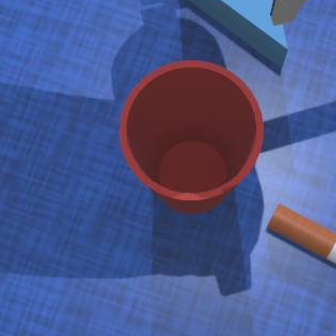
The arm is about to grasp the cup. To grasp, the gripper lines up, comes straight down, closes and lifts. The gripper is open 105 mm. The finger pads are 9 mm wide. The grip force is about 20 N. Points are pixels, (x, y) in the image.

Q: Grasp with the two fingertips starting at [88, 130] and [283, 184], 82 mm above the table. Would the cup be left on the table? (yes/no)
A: no
